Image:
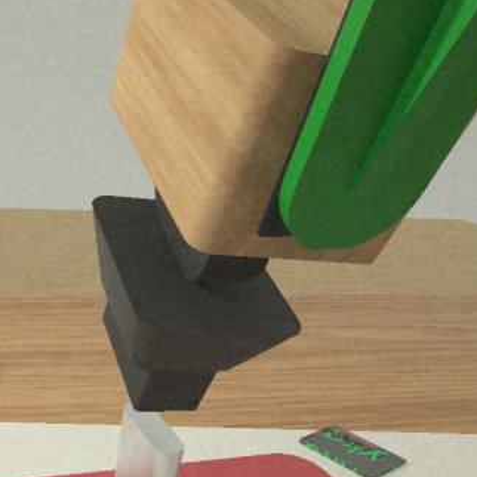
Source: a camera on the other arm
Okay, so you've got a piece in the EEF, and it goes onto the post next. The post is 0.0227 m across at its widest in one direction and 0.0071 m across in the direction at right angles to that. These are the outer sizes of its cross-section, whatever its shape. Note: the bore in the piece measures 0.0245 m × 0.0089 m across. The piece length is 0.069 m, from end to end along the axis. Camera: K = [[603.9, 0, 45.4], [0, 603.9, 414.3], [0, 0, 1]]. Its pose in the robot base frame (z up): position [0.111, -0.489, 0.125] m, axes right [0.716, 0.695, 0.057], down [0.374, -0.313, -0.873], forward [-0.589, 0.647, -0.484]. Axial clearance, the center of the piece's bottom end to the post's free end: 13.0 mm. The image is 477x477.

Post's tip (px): (152, 425)
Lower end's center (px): (146, 361)
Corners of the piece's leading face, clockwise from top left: (100, 316), (156, 318), (197, 412), (133, 412)
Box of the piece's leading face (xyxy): [100, 316, 197, 412]
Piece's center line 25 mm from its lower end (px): (186, 266)
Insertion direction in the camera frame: [-0.06, 0.87, 0.48]
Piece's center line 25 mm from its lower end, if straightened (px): (163, 246)
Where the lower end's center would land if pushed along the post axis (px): (138, 413)
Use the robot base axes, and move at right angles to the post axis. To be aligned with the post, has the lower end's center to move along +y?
No
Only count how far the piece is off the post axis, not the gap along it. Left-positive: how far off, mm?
3.5 mm
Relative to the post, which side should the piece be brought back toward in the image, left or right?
Right
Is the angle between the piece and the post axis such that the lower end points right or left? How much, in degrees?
11° left
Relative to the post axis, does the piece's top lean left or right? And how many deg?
11° right
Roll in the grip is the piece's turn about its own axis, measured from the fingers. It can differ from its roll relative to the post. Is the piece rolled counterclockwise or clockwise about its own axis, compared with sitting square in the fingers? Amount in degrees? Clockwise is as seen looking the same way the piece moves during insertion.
0°
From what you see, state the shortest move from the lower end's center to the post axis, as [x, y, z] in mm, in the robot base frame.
[5.5, -2.2, 0.0]
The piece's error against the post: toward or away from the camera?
Away
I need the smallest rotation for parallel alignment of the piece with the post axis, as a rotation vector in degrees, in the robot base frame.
[-8, -19, 0]
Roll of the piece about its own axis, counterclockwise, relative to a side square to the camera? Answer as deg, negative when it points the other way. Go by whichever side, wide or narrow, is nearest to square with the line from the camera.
+31
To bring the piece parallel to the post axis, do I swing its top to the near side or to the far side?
Far side
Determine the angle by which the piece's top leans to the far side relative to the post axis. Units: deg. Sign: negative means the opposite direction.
-17
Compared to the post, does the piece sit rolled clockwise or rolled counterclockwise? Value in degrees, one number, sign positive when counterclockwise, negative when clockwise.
-2
